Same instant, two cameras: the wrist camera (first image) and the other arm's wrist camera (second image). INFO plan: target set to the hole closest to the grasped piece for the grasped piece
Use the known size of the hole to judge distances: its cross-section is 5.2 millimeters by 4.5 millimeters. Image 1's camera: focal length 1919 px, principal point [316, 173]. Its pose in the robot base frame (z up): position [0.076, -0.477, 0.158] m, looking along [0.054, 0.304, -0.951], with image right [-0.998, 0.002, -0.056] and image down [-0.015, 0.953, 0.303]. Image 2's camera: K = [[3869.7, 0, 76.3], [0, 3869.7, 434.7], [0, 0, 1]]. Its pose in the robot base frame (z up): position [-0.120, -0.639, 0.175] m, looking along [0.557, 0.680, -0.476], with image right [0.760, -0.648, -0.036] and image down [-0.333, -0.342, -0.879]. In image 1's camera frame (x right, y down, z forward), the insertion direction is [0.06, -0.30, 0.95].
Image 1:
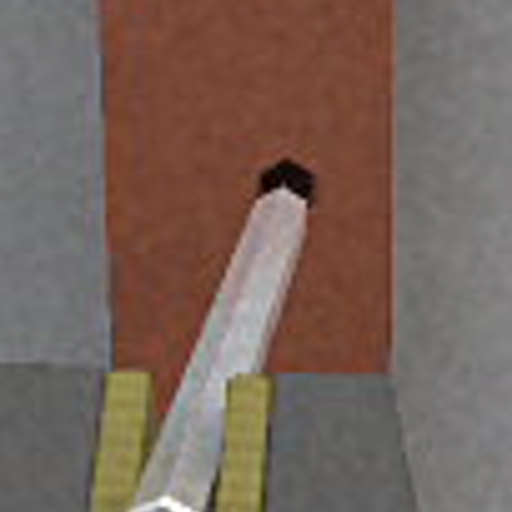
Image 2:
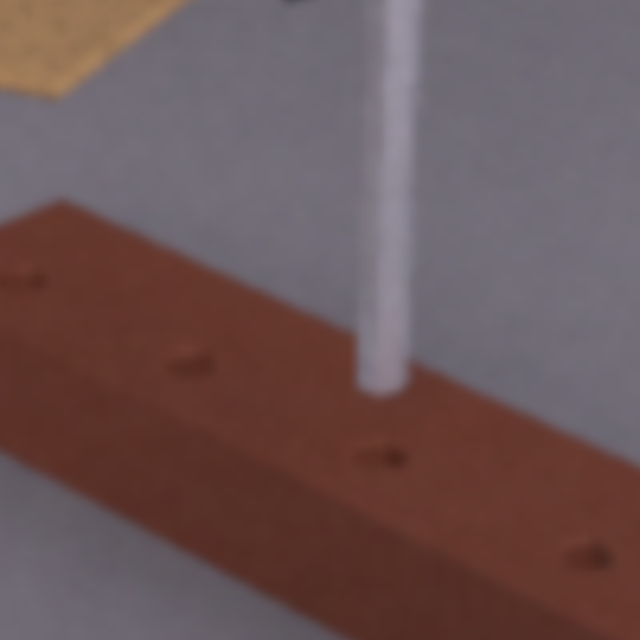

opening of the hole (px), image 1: [286, 191]
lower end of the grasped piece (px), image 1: [282, 213]
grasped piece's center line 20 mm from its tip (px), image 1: [246, 311]
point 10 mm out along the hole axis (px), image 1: [276, 233]
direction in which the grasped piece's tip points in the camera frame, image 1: [0.10, -0.31, 0.95]
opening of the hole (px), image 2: [378, 453]
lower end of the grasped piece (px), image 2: [381, 385]
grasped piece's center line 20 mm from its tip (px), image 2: [389, 168]
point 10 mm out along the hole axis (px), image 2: [379, 351]
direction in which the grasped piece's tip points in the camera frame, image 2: [0.00, 0.89, 0.45]
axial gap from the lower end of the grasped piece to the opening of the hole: 0.70 cm
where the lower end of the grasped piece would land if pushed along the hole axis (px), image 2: [381, 456]
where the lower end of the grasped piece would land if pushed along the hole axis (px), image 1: [288, 185]
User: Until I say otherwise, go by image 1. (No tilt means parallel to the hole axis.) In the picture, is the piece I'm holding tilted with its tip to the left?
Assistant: No
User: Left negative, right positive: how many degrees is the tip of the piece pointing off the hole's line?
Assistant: 2°
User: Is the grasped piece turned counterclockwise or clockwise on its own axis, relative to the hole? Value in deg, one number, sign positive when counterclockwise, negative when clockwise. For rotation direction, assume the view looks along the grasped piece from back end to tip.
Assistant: -1
